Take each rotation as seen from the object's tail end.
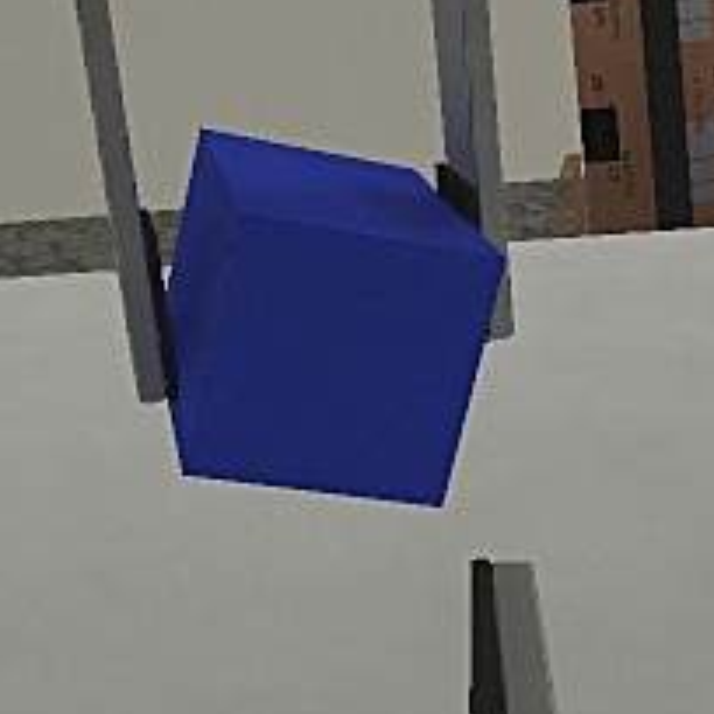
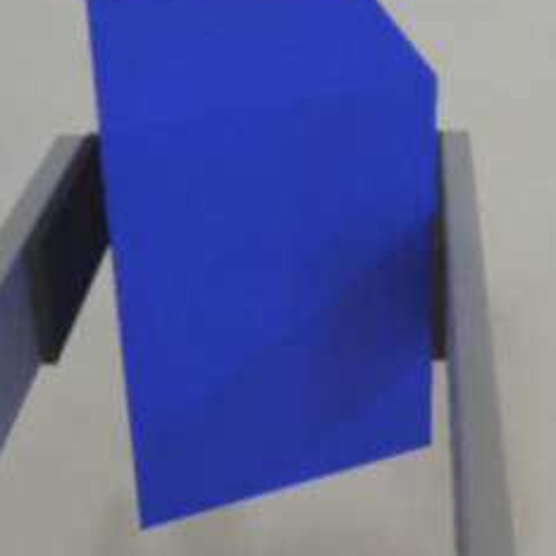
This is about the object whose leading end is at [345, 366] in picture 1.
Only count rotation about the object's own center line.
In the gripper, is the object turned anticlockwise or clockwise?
anticlockwise
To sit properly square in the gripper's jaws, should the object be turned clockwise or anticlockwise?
clockwise
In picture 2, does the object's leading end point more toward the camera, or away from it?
away
